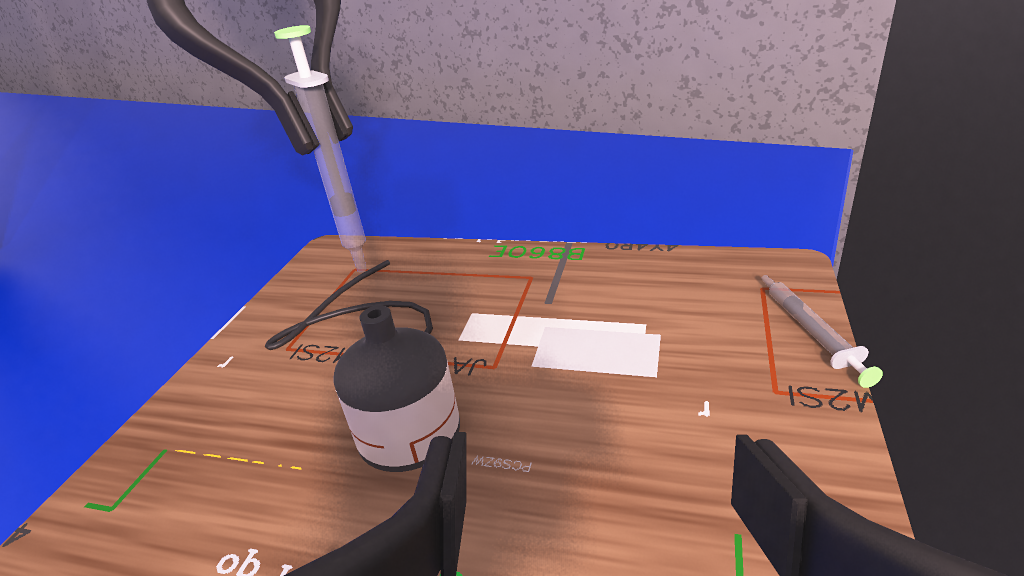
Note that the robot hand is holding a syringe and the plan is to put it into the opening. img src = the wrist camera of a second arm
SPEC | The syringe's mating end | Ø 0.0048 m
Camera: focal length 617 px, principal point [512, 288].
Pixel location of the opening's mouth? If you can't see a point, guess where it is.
[374, 313]

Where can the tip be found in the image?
[362, 269]

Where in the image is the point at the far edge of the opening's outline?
[373, 310]

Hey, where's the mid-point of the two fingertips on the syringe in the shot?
[327, 144]

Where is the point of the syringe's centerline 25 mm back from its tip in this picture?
[346, 215]

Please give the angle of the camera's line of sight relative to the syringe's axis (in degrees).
61

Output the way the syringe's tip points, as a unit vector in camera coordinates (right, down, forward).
[0.11, 0.83, 0.55]

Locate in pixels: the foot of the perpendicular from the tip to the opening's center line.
[362, 269]

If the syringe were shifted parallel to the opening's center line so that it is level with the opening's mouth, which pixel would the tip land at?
[374, 313]

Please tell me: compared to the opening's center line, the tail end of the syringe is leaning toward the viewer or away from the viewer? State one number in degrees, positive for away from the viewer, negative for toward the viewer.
0
